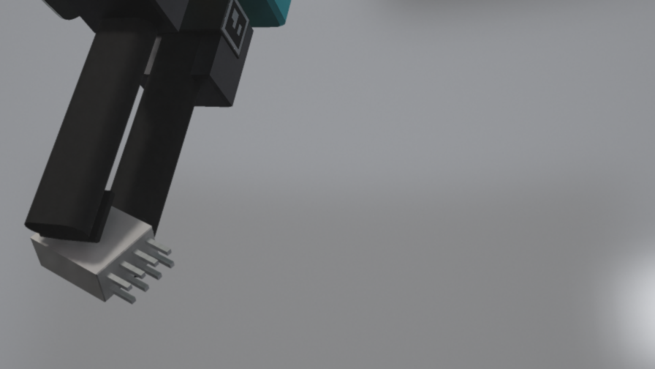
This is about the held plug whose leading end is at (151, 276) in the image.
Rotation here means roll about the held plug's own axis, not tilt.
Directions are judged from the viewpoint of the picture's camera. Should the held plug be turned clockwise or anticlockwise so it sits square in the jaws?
anticlockwise

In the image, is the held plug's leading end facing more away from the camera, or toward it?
toward

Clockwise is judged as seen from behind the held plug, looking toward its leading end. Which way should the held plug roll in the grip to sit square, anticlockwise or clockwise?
clockwise

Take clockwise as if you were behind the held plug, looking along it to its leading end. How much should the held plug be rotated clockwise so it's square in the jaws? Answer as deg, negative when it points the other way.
26

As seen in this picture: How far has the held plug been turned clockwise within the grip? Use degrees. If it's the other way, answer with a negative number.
26
